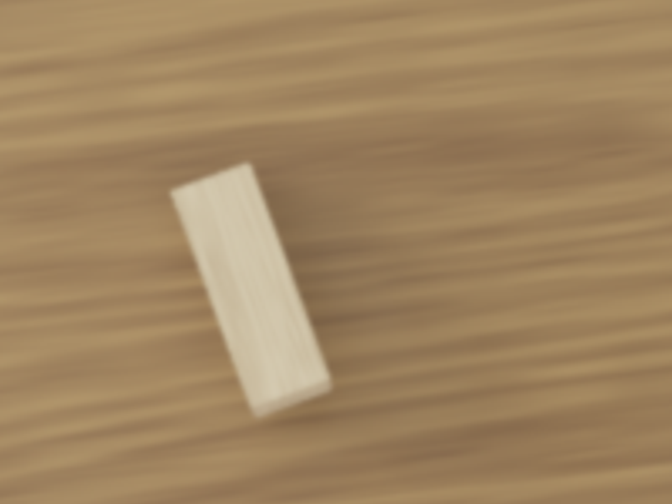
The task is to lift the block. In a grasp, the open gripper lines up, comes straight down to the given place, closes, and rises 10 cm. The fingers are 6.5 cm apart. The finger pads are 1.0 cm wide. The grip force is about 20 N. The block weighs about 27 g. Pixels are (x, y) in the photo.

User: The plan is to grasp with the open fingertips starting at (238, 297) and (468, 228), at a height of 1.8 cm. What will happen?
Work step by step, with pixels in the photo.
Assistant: Way in: a finger hits the block at (236, 308).
Answer: A finger hits the block on the way in.
